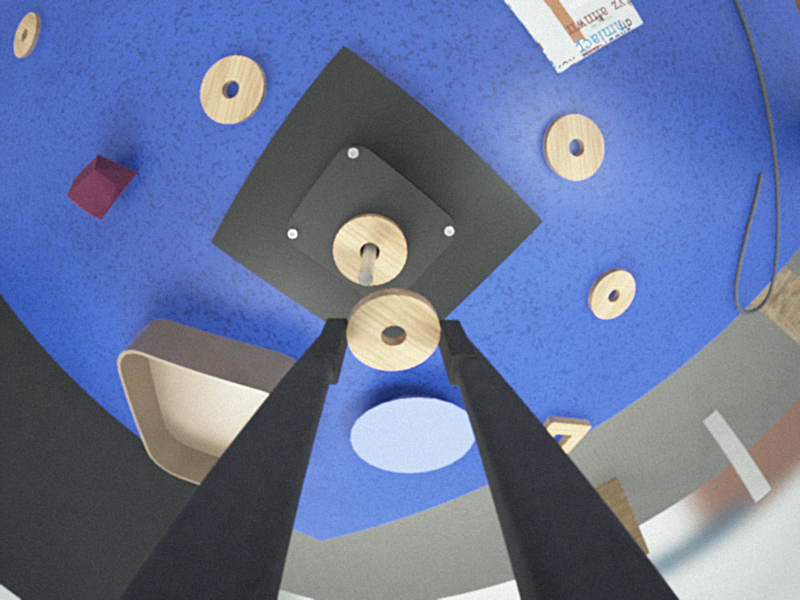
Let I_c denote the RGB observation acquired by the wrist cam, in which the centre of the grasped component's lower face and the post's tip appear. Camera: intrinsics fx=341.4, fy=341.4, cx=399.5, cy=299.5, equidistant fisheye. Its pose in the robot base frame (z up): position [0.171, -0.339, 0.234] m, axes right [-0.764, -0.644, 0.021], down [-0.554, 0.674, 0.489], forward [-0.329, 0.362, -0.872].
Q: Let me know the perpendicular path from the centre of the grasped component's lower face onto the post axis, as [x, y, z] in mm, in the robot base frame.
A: [17.4, -4.3, 0.0]

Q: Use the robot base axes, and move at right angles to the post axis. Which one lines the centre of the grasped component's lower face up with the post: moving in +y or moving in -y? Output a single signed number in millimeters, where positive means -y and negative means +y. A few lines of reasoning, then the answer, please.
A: Move right ≈ -11.8 mm, along [-0.82, -0.58, 0.00]
Move away from the camera ≈ -13.5 mm, along [-0.58, 0.82, 0.00]
y: -11.8 × -0.58 + -13.5 × 0.82 = -4.2 mm
Answer: 4.2

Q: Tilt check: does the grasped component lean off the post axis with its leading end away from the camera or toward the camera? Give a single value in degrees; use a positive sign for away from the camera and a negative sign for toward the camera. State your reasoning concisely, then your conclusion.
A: If it were straight, the grasped component would be seen about 34° from end-on
It's seen about 36° from end-on
Its tail end leans 36 - 34 = 2° away from the camera, so its leading end points toward the camera
Answer: -2

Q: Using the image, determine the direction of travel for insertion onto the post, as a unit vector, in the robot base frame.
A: [0.00, 0.00, -1.00]

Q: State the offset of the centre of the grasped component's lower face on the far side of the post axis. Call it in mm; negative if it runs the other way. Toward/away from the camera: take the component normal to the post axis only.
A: 13.5

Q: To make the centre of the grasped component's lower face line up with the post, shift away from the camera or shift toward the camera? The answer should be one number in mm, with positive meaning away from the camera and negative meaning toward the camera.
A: -13.5
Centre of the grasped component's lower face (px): (393, 327)
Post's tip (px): (365, 278)
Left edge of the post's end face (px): (357, 278)
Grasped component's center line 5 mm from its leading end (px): (393, 335)
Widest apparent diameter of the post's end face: 16 px
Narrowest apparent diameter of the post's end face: 14 px
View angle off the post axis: 26 degrees
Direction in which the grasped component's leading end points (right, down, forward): [-0.06, -0.51, 0.86]
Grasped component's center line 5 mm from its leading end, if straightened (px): (393, 335)
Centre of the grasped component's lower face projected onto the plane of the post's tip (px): (392, 310)
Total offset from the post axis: 17.9 mm
